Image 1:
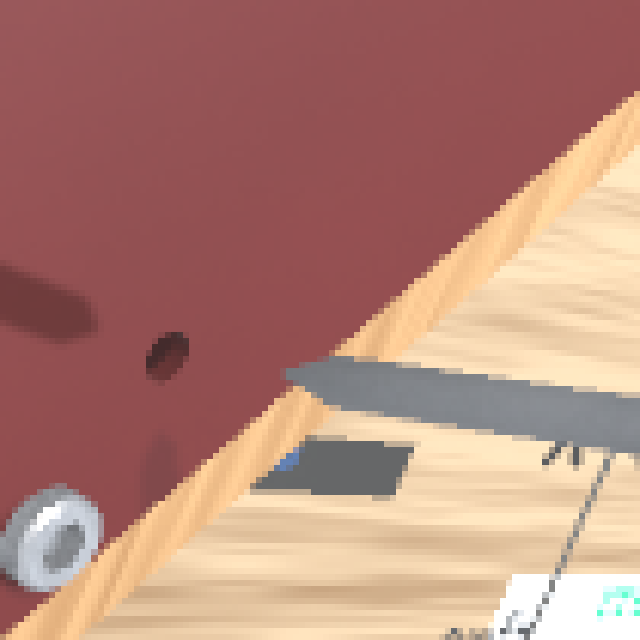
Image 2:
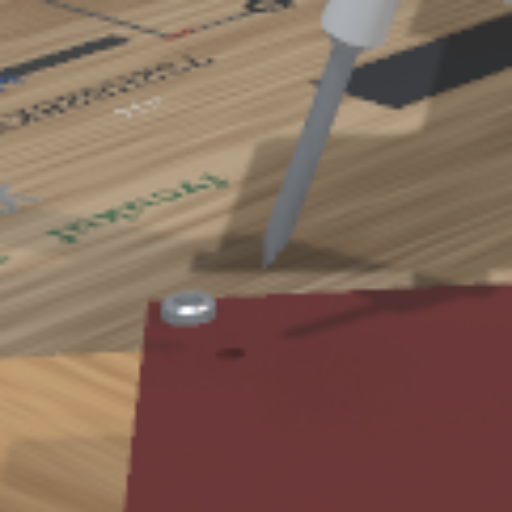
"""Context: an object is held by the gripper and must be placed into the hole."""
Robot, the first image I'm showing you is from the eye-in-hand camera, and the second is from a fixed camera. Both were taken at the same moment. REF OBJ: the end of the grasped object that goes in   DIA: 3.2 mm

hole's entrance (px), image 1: (167, 357)
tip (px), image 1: (285, 374)
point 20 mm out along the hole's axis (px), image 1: (388, 492)
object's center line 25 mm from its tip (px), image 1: (582, 418)
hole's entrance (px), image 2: (230, 353)
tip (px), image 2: (266, 267)
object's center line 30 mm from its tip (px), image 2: (343, 56)
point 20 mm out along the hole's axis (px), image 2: (219, 204)
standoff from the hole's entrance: 11.7 mm
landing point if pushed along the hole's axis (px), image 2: (271, 353)
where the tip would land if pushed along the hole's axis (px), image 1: (155, 296)
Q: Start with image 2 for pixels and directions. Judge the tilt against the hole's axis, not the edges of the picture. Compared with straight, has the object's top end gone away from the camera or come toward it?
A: Toward
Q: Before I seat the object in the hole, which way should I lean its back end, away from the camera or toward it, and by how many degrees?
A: Away from the camera, by 7 degrees.
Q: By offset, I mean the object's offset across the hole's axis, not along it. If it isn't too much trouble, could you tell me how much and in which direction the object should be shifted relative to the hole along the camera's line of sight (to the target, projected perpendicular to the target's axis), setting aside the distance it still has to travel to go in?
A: 0.9 mm away from the camera
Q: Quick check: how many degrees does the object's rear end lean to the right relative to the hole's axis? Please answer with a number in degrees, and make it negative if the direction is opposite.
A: 21
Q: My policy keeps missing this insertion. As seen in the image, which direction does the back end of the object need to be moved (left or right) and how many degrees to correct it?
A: Left, 21 degrees
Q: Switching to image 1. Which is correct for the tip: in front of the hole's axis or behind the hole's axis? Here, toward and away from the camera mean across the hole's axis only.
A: in front
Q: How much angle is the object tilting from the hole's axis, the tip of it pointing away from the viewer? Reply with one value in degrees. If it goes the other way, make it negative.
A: 16
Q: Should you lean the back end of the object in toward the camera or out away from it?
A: away
